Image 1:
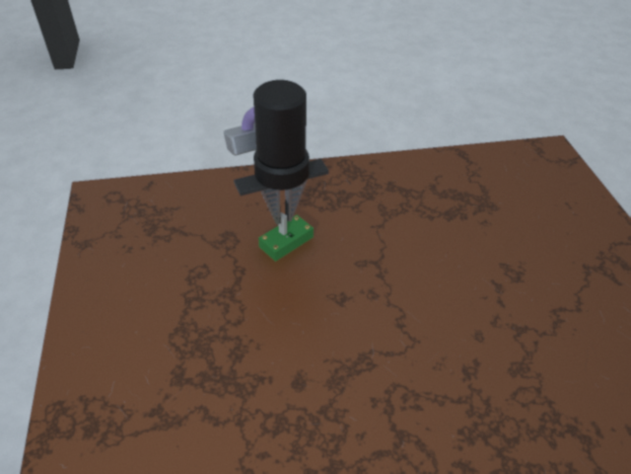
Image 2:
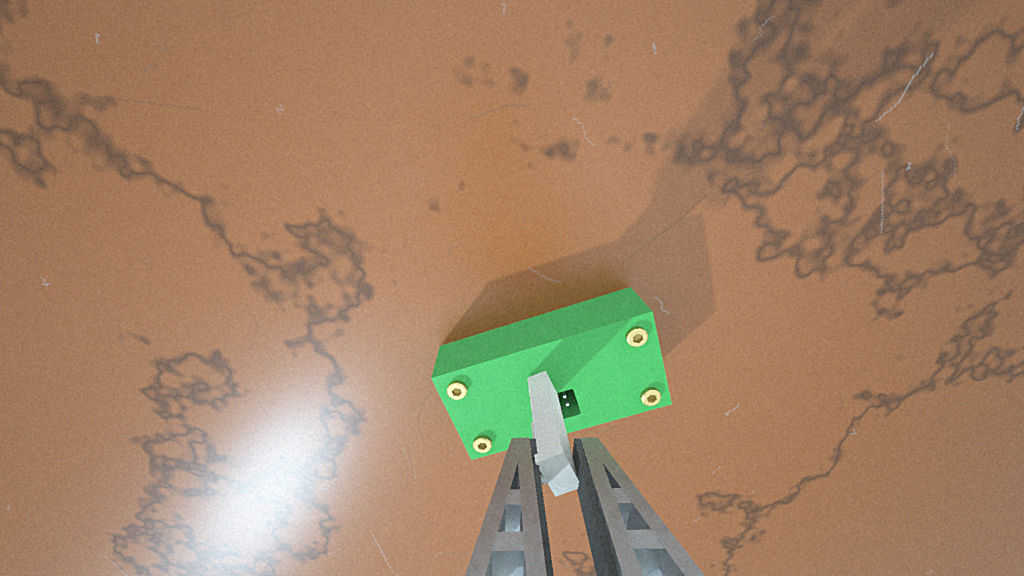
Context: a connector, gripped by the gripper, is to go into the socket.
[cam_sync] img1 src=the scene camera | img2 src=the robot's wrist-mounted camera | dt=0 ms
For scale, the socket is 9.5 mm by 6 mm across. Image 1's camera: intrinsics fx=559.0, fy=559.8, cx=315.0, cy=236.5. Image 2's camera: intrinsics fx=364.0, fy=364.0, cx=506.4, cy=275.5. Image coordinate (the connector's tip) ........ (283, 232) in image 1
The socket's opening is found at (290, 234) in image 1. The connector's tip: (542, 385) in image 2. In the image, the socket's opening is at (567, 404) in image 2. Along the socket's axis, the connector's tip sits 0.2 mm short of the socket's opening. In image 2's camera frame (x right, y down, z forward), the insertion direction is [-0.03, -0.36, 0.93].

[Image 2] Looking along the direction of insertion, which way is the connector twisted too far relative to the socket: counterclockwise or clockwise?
counterclockwise
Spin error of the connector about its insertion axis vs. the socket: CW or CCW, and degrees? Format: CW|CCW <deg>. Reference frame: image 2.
CCW 7
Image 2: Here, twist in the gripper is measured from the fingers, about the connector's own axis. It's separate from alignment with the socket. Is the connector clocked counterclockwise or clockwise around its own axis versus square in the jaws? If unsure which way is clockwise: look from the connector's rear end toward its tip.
counterclockwise
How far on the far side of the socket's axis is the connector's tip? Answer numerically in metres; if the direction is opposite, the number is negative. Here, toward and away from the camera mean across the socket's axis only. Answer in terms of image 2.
-0.008
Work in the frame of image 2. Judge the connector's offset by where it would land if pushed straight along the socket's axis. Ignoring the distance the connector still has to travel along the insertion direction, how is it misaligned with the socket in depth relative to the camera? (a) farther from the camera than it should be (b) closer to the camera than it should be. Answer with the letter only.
b
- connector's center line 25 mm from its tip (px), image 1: (282, 217)
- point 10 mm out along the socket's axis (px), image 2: (574, 431)
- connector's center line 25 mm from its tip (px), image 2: (556, 461)
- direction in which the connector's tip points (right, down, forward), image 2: [-0.03, -0.36, 0.93]
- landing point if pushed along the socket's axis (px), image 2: (542, 385)
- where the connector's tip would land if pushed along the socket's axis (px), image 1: (283, 232)
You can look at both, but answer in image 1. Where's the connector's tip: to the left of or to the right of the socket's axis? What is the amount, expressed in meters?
left, 0.009 m
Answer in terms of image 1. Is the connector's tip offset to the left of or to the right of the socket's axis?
left
